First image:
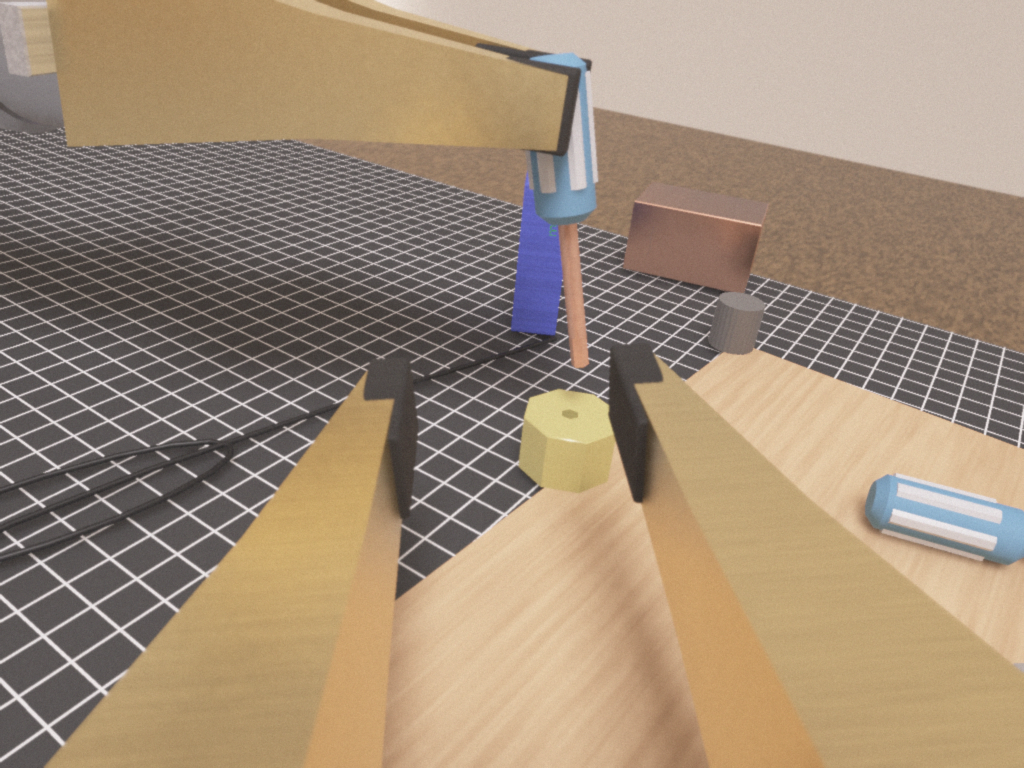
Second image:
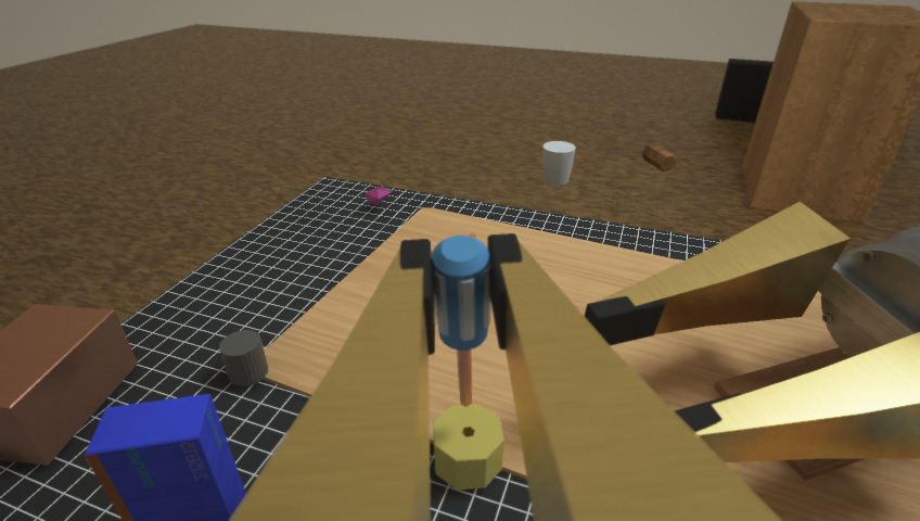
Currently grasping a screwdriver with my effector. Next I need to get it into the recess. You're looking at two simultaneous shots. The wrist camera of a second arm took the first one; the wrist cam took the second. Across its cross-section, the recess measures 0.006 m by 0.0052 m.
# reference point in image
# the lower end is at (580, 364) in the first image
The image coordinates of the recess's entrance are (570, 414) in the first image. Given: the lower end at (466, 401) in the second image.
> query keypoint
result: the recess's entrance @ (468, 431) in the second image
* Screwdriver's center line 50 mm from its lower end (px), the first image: (565, 205)
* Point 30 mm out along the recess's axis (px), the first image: (582, 331)
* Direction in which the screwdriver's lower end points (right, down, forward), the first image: [0.12, 0.89, 0.44]
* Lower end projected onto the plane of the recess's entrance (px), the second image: (465, 430)
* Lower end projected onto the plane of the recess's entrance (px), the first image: (572, 412)
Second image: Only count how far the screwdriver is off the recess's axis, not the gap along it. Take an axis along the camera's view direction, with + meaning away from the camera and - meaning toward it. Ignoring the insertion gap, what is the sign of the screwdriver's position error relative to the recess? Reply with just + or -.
+
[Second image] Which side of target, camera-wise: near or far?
Far.
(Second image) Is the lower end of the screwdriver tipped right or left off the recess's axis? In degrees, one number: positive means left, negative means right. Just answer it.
-1
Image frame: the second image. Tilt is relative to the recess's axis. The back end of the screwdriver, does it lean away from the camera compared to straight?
No
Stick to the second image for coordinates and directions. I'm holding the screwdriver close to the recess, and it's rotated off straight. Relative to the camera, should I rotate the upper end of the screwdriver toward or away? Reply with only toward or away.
away
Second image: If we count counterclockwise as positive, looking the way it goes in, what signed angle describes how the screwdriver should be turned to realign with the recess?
-21°
